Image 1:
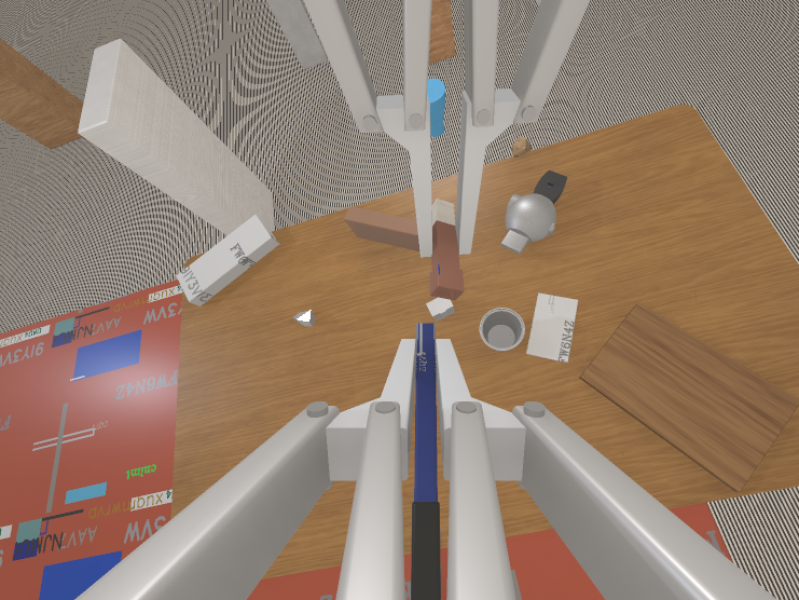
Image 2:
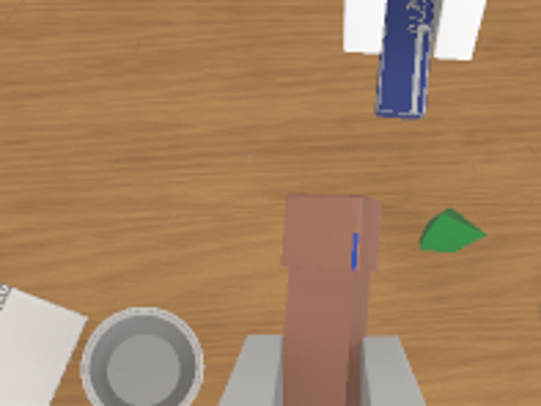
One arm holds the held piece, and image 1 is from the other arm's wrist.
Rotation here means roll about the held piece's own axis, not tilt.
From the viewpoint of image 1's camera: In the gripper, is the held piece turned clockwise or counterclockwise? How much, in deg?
24 degrees clockwise

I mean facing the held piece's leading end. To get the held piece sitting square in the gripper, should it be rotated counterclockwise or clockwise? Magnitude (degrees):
24 degrees counterclockwise

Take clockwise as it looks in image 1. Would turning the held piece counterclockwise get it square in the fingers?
yes
